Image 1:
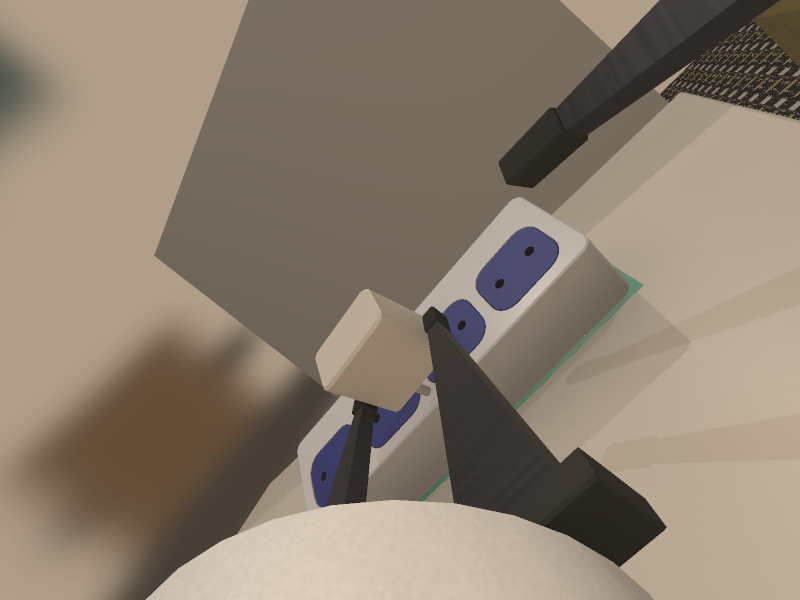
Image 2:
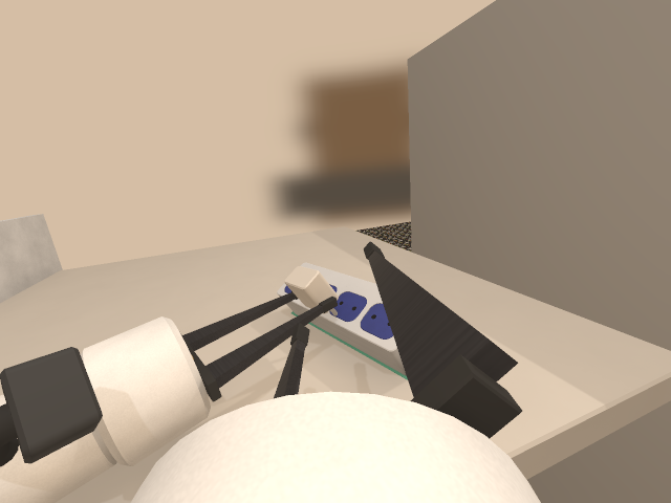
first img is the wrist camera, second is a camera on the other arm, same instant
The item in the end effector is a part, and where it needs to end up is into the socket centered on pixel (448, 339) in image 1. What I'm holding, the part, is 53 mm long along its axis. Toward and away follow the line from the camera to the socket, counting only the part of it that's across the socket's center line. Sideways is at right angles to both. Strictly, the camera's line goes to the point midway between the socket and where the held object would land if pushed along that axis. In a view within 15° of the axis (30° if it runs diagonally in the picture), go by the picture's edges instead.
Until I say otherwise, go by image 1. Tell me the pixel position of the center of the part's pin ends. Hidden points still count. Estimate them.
(441, 376)
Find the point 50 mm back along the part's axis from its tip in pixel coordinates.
(350, 340)
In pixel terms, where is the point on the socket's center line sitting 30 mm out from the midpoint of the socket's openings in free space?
(403, 314)
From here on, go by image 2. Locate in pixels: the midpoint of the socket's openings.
(347, 305)
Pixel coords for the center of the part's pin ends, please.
(330, 311)
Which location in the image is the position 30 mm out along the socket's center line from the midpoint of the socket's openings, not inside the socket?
(333, 286)
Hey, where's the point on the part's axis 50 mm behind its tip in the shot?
(302, 278)
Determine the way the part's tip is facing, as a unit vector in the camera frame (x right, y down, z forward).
[0.51, 0.71, 0.48]
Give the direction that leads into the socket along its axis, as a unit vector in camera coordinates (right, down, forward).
[0.47, 0.71, 0.53]
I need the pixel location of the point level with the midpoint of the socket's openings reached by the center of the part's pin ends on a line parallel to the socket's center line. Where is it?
(331, 313)
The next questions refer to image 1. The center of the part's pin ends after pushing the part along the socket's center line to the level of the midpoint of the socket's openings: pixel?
(443, 377)
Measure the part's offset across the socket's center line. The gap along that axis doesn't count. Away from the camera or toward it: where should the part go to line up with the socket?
Away from it
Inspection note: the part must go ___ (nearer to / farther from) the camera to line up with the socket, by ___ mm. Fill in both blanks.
Farther from, 8.9 mm
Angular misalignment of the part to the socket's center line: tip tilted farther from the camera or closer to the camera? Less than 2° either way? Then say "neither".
neither
